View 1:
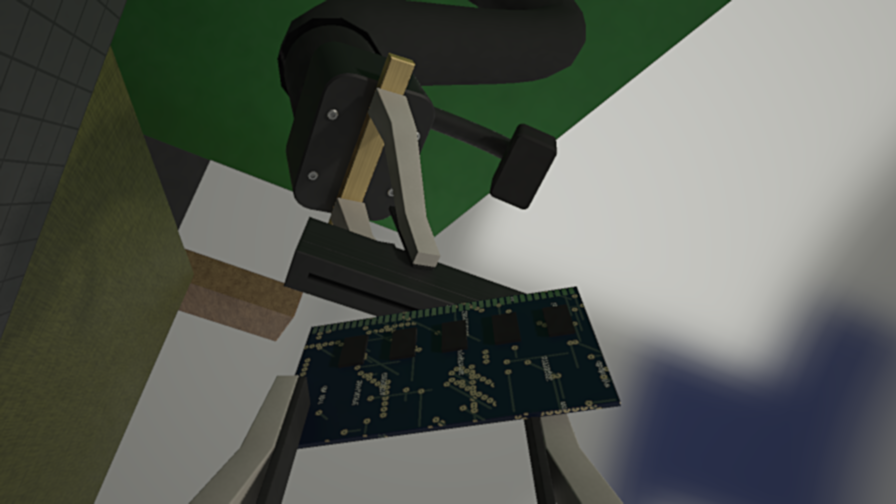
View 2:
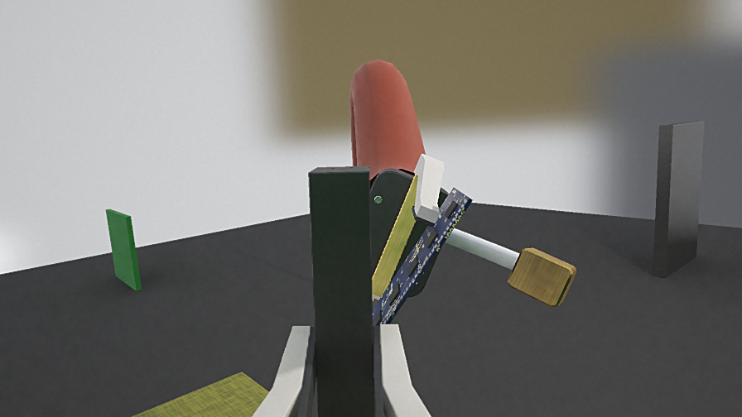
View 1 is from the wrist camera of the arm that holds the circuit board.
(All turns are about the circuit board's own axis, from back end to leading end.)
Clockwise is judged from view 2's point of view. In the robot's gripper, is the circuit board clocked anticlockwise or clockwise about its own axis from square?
clockwise
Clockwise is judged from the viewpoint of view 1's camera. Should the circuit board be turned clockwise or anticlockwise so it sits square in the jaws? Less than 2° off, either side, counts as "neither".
clockwise
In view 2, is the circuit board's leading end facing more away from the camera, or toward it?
toward
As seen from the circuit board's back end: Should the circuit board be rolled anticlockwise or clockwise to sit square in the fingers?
clockwise
